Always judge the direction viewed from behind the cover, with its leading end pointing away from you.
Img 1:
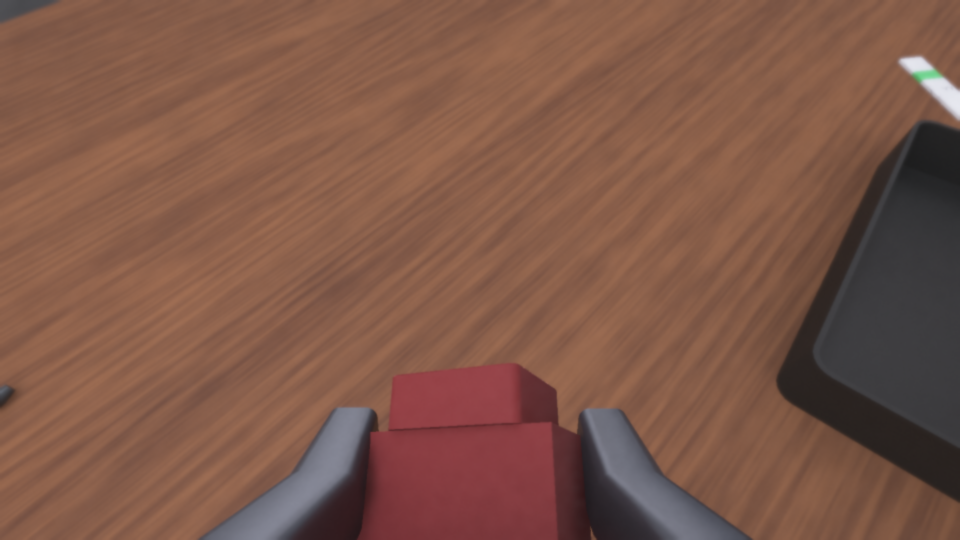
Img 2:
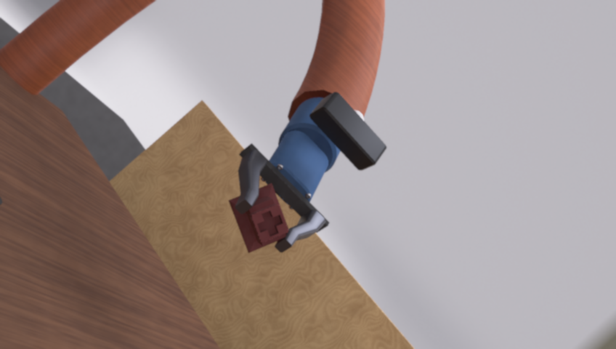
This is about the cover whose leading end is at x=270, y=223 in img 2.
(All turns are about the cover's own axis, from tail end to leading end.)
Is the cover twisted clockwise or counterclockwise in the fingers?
counterclockwise
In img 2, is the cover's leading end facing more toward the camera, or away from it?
toward
